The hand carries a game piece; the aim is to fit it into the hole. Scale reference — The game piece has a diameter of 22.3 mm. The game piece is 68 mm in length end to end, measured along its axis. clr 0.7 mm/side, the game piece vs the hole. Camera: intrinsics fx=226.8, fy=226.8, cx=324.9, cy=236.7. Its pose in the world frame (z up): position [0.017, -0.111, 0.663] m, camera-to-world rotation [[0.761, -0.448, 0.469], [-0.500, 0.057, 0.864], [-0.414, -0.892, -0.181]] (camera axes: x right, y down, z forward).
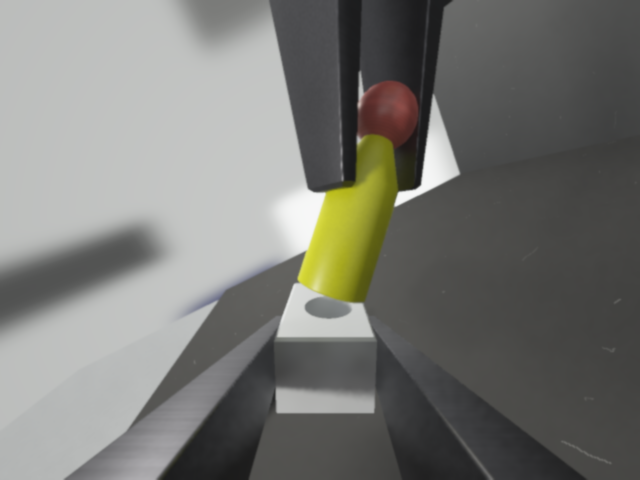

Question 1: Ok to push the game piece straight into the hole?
No. Swing the game piece's tail end 17.4° to the left and 11.5° nearer to the camera, pivoting on its leading end. Shift the game piece 0.9 mm to the left and 35.4 mm further from the camera. Then slide it straight in.
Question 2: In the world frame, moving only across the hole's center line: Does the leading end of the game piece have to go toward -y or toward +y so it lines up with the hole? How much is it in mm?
+y, 30.0 mm
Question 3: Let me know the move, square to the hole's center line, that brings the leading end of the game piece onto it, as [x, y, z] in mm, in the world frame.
[18.8, 30.0, -0.9]
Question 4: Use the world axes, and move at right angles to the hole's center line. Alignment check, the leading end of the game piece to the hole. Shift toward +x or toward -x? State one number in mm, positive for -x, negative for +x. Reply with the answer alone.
-18.8
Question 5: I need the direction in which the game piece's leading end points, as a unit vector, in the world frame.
[-0.67, 0.18, -0.72]
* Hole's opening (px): (328, 306)
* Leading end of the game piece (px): (331, 290)
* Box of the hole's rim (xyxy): [304, 296, 352, 318]
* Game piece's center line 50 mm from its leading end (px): (377, 142)
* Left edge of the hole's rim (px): (304, 306)
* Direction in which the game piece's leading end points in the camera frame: [-0.30, 0.95, -0.03]
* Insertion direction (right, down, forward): [0.00, 0.99, 0.17]
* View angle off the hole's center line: 63.5°
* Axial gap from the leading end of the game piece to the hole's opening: 23.1 mm
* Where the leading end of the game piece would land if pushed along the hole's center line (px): (330, 355)
